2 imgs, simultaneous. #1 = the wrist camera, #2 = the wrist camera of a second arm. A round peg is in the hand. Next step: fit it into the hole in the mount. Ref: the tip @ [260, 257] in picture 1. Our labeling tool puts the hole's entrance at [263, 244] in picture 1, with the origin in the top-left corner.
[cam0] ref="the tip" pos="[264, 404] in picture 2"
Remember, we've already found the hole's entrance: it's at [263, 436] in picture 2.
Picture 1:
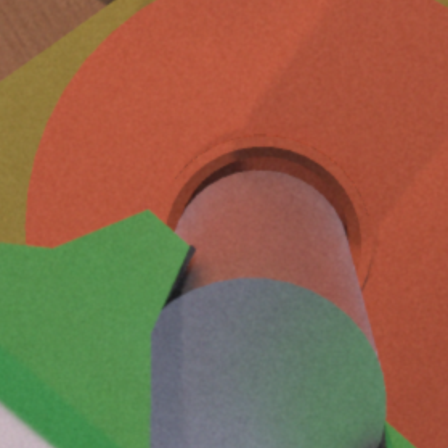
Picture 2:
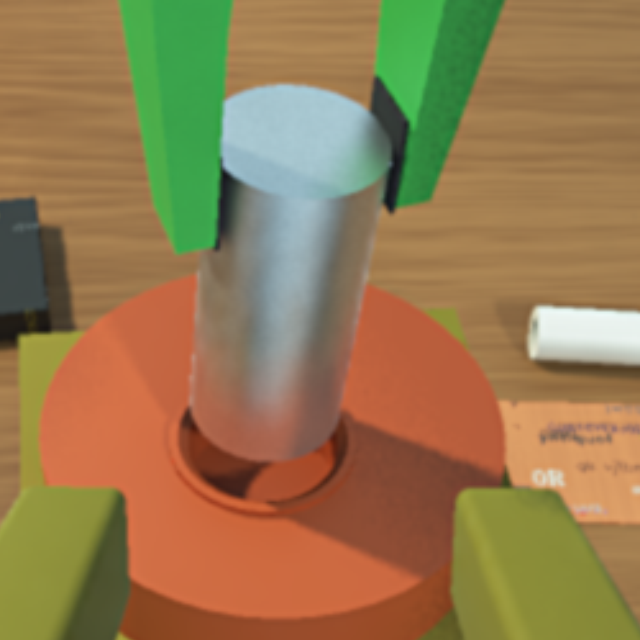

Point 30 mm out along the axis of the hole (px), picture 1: [255, 286]
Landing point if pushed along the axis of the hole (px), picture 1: [262, 245]
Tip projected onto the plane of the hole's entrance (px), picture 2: [263, 436]
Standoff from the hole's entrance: 9.8 mm
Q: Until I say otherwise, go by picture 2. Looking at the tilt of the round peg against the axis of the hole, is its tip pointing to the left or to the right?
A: Left
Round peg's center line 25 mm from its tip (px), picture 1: [257, 303]
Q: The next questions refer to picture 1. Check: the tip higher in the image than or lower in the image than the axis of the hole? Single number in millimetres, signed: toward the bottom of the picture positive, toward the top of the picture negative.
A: +0.1
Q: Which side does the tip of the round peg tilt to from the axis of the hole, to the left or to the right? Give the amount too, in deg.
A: 1° left
